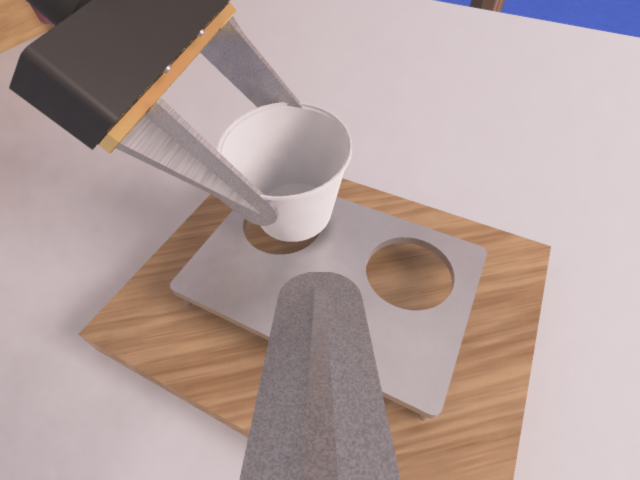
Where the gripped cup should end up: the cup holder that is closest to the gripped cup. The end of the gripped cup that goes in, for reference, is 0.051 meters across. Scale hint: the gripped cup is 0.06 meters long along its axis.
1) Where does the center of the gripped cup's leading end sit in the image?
[294, 210]
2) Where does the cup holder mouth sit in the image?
[282, 222]
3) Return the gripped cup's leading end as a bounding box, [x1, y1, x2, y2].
[257, 183, 331, 241]
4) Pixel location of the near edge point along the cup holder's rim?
[285, 254]
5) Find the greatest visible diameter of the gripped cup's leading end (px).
74 px
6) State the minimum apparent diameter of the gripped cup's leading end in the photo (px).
58 px
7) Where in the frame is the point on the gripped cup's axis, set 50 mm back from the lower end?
[286, 158]
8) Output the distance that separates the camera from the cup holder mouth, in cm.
27.2 cm
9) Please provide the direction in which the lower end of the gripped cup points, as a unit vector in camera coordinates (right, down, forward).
[0.04, 0.55, 0.83]
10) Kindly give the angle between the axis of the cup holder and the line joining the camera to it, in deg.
41 deg
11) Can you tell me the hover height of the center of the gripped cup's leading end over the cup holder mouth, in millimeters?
8 mm
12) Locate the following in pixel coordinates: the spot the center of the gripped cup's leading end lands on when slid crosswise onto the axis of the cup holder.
[281, 215]
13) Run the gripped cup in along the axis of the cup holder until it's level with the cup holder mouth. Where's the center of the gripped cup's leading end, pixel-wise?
[295, 218]
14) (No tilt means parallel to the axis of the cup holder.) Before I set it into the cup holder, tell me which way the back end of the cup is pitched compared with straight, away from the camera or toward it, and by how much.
Toward the camera by 5°
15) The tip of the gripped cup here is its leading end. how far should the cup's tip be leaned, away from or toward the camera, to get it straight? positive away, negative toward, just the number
-5°
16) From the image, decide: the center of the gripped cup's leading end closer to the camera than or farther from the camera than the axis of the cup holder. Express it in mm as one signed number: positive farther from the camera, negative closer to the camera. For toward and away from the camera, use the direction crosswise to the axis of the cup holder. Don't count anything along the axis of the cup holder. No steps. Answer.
3
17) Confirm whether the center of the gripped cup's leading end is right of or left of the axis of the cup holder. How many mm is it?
right, 9 mm
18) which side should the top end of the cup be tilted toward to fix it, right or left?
right
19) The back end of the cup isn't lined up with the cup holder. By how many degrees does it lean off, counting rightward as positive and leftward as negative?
-2°
